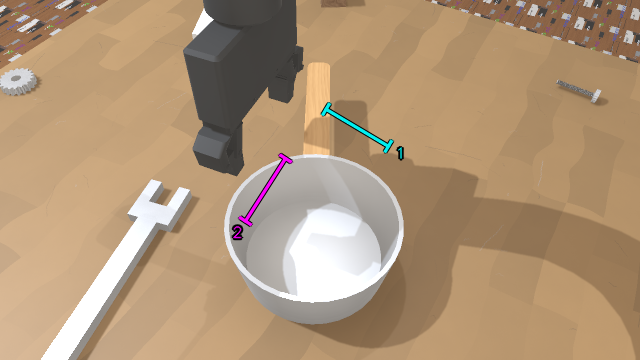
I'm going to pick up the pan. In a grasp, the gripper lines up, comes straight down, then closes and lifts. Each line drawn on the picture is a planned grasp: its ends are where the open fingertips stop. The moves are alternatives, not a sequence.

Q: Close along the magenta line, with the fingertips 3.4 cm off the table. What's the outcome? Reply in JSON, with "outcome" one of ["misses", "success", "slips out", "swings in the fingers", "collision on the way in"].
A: {"outcome": "collision on the way in"}

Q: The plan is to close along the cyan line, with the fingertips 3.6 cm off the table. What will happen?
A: A finger hits the pan on the way in.

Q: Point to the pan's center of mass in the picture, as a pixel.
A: [314, 233]
